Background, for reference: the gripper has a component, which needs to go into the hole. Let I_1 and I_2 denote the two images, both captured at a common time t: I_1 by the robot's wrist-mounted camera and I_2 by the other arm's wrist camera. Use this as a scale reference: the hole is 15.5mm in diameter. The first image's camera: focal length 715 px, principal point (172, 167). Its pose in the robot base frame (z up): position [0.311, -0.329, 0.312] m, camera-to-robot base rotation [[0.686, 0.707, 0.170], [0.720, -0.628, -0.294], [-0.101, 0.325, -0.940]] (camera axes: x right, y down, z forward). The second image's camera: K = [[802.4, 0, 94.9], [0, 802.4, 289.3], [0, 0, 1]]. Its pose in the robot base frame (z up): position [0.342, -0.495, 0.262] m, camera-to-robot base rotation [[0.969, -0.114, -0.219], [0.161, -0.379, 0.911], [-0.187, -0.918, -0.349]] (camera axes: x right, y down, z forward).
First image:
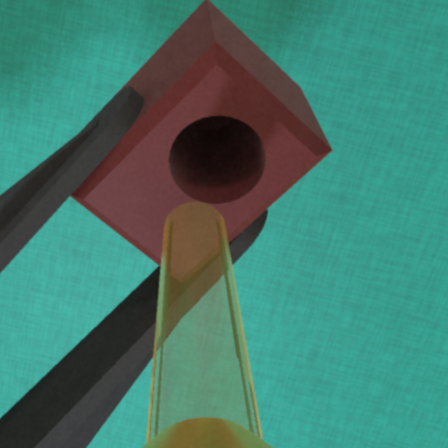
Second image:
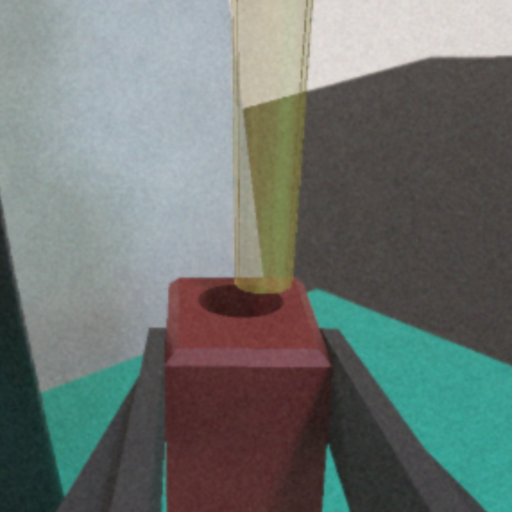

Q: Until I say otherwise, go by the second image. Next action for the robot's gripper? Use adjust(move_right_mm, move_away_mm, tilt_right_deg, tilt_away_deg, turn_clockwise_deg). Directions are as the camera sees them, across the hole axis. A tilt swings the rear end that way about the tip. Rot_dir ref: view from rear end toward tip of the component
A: adjust(-3.8, 8.4, 0, 0, 0)
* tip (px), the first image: (194, 228)
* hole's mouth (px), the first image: (217, 160)
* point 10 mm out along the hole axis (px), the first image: (221, 189)
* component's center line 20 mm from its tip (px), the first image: (198, 305)
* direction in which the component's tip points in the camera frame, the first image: [0.01, -0.42, 0.91]
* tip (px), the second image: (262, 282)
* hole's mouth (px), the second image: (240, 300)
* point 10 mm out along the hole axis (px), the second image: (241, 248)
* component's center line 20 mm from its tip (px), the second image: (266, 167)
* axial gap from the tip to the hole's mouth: 7 mm
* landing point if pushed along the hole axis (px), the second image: (261, 320)
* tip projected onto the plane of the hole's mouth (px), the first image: (193, 207)
